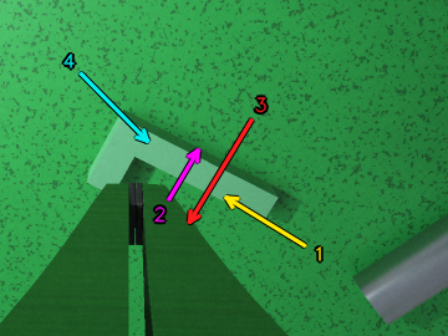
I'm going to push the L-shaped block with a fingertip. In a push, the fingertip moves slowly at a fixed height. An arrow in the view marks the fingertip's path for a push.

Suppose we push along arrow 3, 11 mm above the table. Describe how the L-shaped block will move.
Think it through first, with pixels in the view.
The push goes from [251, 120] to [189, 222].
In the view, it goes mostly down.
The center of mass is at [175, 164].
The push's line passes right of the center of mass.
Pushing down, right of the center of mass, turns it clockwise.
Answer: It slides, and turns clockwise by about 45° (seen from above).
